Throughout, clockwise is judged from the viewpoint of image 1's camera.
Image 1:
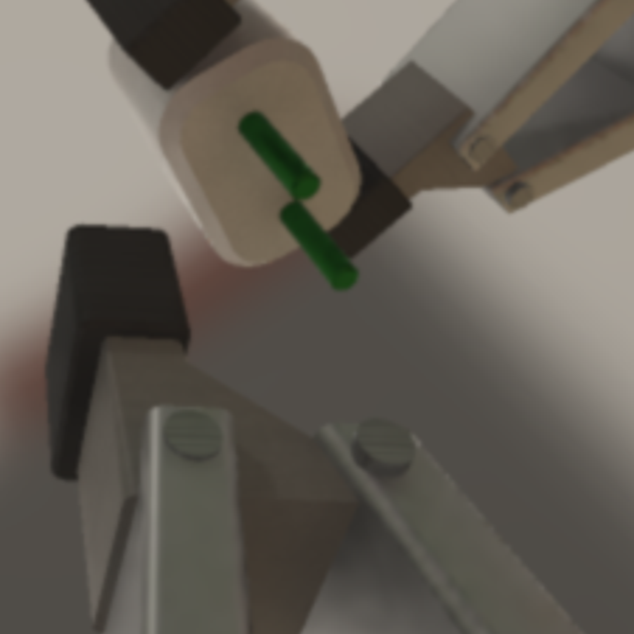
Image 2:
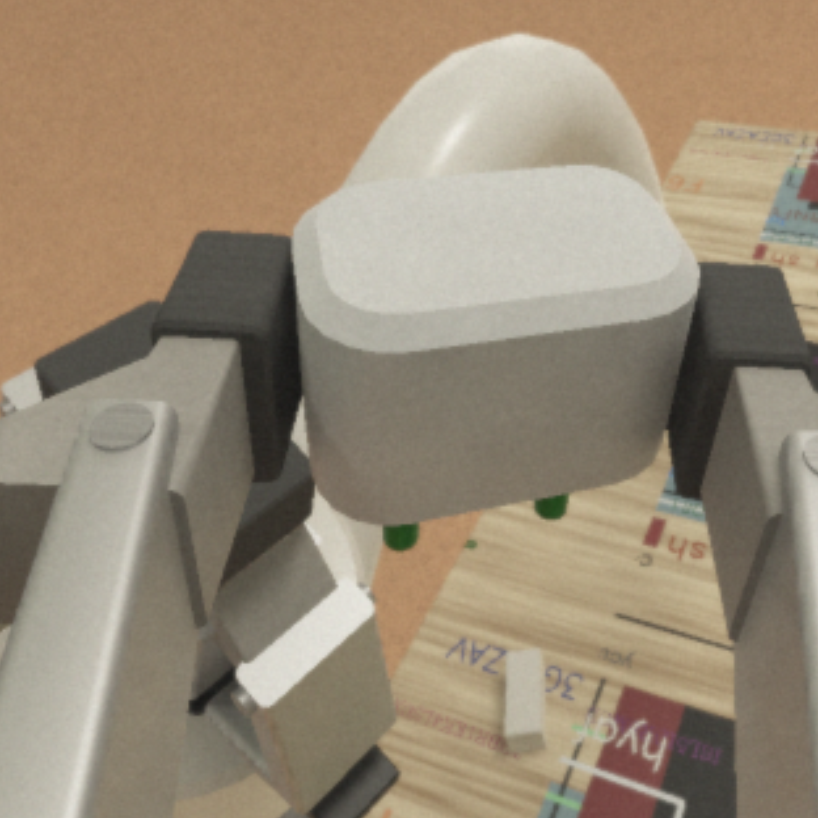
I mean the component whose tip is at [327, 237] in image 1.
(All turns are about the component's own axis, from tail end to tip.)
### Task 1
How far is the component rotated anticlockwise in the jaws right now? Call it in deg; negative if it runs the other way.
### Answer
-16

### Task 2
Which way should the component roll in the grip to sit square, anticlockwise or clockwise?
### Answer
anticlockwise
